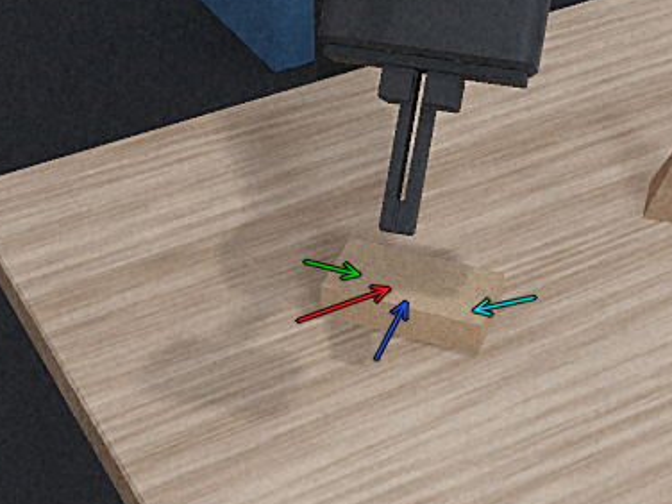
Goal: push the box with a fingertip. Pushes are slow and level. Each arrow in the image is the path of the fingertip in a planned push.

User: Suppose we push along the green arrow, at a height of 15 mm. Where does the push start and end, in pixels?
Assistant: From [305, 261] to [358, 274]

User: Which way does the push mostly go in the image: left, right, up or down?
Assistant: right

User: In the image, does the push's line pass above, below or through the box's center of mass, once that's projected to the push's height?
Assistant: Through it

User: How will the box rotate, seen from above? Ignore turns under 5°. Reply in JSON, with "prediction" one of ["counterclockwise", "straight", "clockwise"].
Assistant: {"prediction": "straight"}
